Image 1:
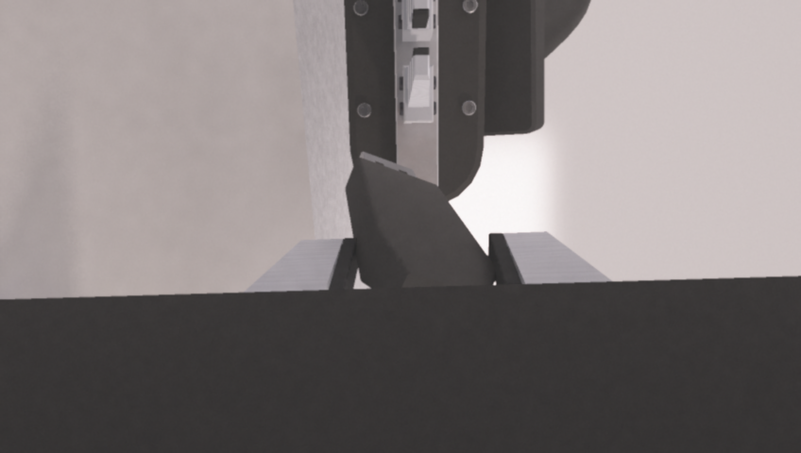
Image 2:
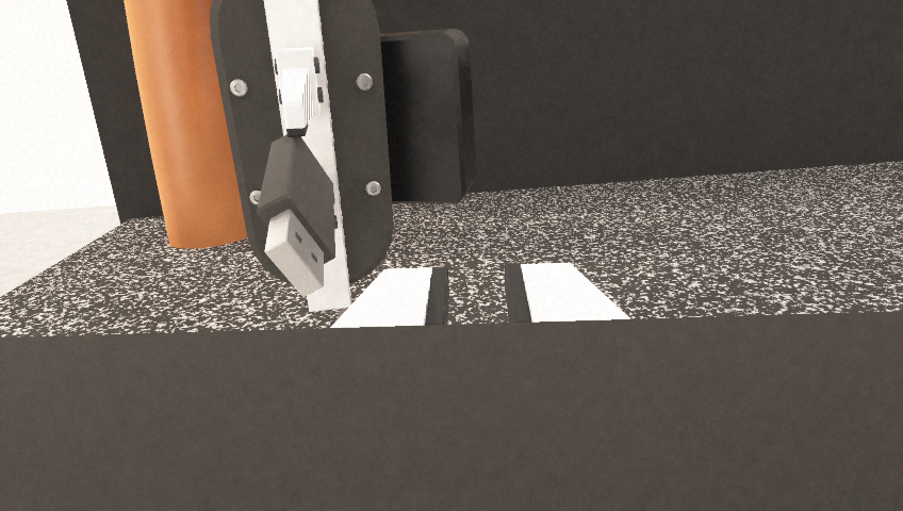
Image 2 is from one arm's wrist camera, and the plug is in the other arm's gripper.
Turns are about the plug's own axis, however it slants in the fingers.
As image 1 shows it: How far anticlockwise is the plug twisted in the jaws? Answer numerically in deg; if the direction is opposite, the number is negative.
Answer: -26

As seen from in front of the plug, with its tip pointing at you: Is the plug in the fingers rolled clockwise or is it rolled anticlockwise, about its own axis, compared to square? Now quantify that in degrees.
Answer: anticlockwise, 26°

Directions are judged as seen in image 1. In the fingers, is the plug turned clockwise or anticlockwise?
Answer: clockwise
